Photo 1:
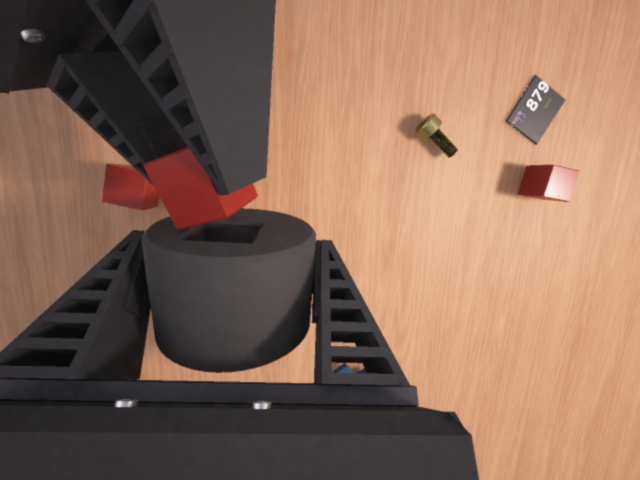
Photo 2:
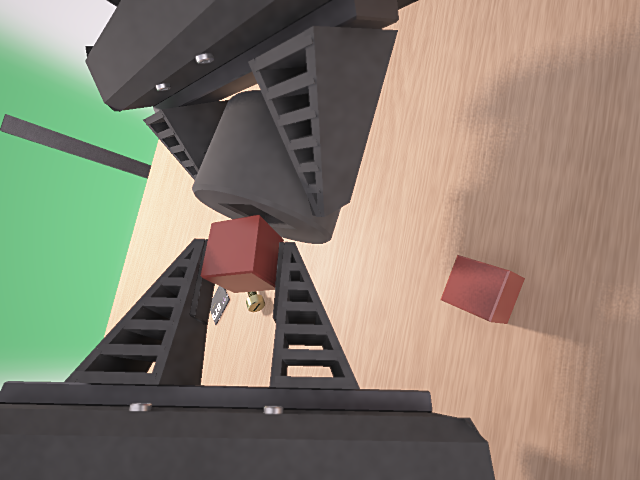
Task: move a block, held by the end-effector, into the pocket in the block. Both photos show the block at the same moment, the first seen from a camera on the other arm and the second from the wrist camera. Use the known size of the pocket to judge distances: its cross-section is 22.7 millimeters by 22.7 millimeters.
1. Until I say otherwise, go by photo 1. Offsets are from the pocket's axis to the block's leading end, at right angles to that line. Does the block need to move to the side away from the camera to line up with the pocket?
Yes

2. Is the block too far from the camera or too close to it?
Too close to the camera, by 2 mm.

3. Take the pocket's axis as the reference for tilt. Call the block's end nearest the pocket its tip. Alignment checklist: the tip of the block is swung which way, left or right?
right

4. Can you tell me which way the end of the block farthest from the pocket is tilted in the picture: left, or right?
Left

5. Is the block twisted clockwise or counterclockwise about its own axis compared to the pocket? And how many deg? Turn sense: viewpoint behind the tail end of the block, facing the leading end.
20° clockwise

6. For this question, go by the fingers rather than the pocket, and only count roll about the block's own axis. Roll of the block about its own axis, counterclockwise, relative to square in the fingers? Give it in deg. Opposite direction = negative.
21
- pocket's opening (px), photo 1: (225, 230)
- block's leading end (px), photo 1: (220, 213)
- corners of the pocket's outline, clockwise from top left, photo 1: (180, 238), (203, 220), (260, 223), (251, 242)
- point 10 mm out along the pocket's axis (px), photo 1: (224, 203)
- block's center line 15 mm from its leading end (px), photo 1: (201, 171)
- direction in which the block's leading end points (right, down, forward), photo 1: [0.31, 0.89, 0.35]
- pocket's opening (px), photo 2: (257, 216)
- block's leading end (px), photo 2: (249, 230)
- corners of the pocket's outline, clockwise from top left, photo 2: (221, 204), (251, 205), (294, 228), (262, 224)
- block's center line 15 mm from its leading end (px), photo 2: (244, 264)
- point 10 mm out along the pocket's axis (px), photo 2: (249, 238)
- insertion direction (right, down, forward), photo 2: [0.30, -0.94, 0.18]
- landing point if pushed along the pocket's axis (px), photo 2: (255, 214)
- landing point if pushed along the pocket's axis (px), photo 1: (220, 231)

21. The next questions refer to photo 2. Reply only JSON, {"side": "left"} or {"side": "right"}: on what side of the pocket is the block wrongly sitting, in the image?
{"side": "left"}

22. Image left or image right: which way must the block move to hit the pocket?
Image right
